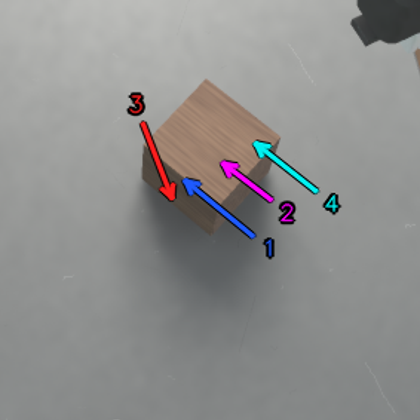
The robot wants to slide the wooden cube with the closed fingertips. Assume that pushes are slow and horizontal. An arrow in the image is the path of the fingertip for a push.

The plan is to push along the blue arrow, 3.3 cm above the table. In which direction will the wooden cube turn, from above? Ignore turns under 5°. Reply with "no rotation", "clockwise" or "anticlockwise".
clockwise
